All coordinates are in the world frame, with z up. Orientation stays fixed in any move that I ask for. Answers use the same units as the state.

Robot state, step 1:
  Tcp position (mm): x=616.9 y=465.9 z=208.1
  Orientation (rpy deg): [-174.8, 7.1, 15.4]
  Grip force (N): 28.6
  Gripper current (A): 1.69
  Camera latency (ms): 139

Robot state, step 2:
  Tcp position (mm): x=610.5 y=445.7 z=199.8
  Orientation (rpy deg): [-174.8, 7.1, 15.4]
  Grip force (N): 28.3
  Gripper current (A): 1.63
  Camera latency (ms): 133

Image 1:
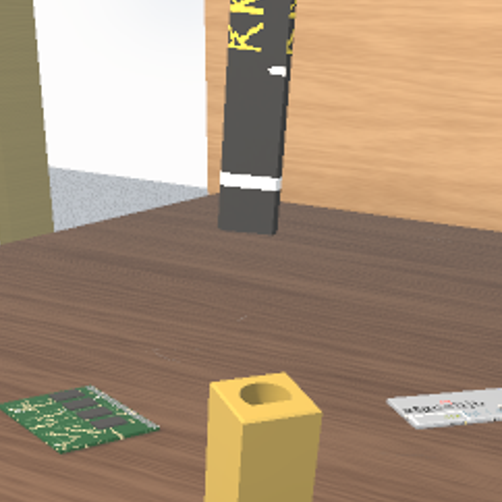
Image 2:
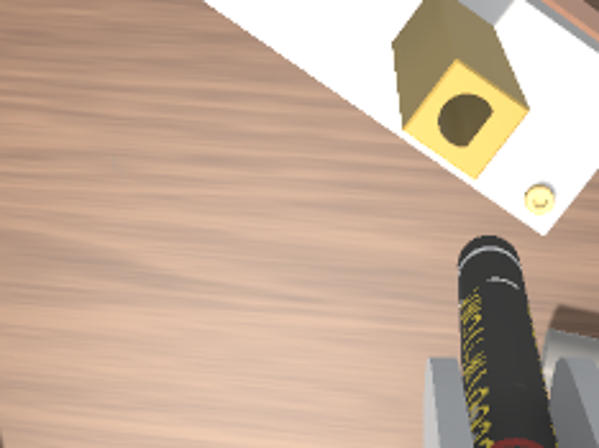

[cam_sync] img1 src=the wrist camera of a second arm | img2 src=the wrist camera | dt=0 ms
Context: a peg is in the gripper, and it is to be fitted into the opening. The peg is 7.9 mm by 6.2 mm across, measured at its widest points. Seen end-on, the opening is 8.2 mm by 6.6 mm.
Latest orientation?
[-174.8, 7.1, 15.4]
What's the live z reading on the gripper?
199.8 mm
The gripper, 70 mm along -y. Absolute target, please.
x=610.5 y=375.7 z=199.8
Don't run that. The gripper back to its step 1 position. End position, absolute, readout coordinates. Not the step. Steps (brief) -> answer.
Now at x=610.5 y=445.7 z=199.8
Move by x=6.4 y=20.2 z=8.3
x: 610.5 + 6.4 = 616.9
y: 445.7 + 20.2 = 465.9
z: 199.8 + 8.3 = 208.1
Answer: x=616.9 y=465.9 z=208.1
